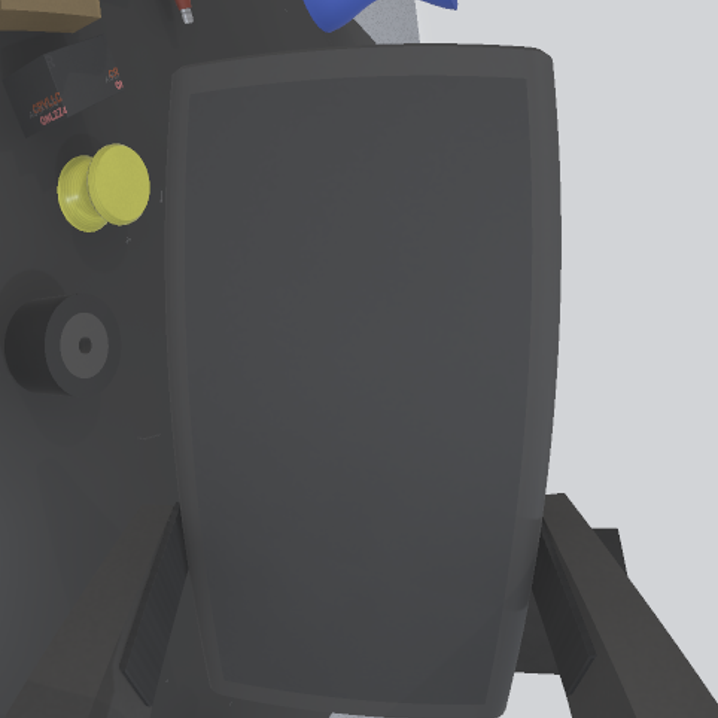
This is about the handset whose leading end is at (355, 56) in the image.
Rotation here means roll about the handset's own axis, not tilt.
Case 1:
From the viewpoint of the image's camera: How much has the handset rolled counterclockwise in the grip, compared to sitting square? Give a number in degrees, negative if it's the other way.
+8
